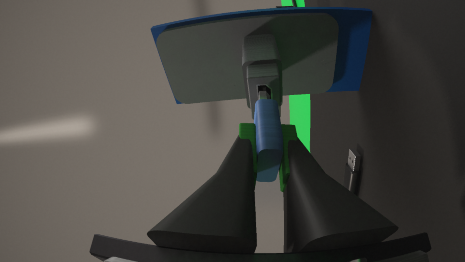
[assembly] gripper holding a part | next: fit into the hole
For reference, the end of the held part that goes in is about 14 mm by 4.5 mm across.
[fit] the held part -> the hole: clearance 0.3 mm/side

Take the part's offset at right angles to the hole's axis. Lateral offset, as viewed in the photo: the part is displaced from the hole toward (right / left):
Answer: Left

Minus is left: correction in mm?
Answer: 0.9 mm

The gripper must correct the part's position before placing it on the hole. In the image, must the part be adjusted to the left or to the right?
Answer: To the right

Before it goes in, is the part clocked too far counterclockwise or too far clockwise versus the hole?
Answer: clockwise

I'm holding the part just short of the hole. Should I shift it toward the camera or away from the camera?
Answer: I should shift it toward the camera.

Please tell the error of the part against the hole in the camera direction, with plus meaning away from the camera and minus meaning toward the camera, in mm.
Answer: +1.3 mm

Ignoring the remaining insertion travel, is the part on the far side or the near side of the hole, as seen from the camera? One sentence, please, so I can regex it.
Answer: It is on the far side.
